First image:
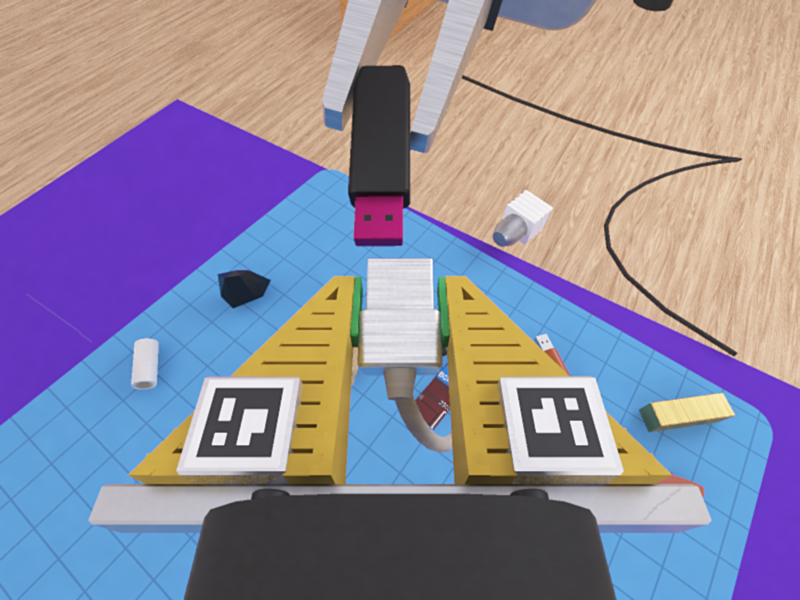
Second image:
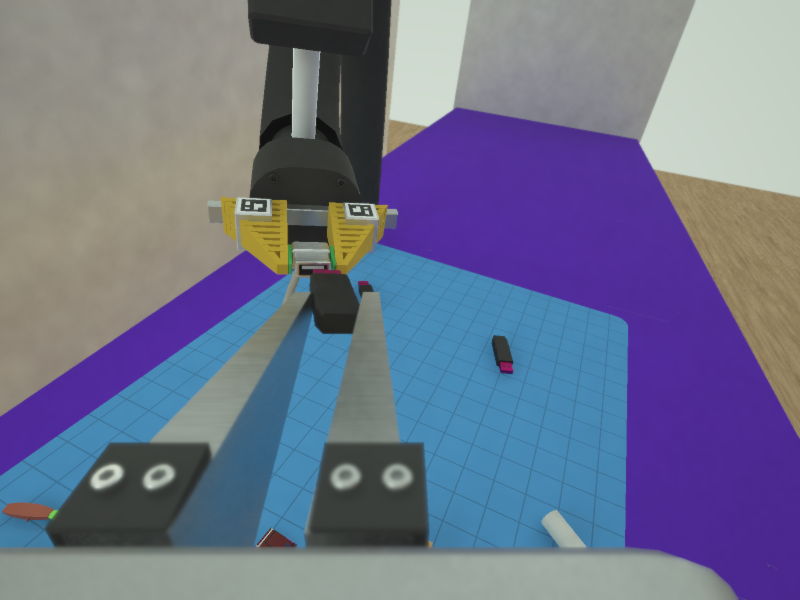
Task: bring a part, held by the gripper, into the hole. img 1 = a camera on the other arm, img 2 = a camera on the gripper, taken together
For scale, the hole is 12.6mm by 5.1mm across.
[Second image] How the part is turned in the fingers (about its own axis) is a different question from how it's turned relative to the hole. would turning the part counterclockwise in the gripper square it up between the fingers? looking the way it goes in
yes

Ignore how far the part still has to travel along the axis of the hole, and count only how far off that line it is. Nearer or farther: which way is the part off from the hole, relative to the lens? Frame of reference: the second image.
Farther

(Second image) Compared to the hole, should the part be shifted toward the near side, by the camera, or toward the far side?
Toward the near side, 1.1 mm.

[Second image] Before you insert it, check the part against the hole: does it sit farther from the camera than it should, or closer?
Farther

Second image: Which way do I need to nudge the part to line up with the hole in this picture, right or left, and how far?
Left, 5.3 mm

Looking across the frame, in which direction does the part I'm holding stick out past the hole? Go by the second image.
To the right.

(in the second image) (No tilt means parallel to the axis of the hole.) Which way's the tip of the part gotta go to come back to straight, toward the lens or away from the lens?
Toward

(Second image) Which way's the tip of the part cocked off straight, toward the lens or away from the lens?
Away

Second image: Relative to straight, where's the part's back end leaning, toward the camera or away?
It's leaning toward the camera.
